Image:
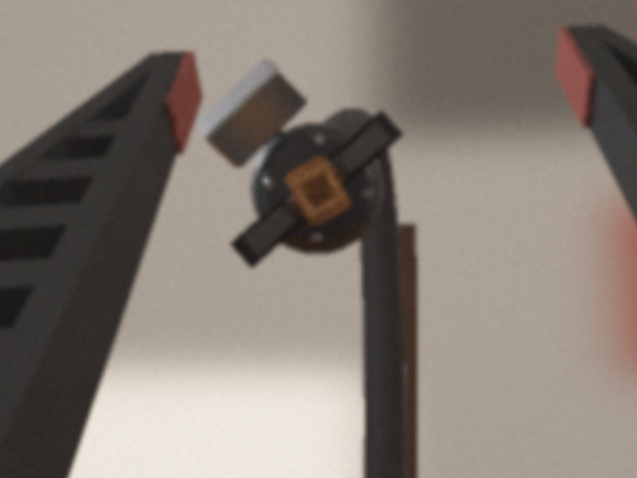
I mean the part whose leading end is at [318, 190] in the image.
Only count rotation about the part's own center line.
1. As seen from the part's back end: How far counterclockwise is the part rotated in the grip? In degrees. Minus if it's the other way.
11.6
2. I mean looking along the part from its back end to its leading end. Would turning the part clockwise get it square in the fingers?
yes
